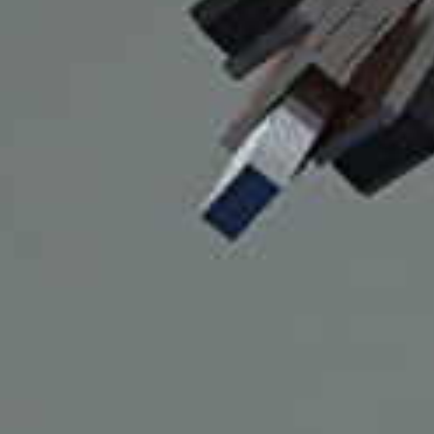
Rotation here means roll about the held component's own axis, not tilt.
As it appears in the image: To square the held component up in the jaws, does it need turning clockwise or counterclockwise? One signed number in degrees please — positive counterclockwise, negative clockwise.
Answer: -9
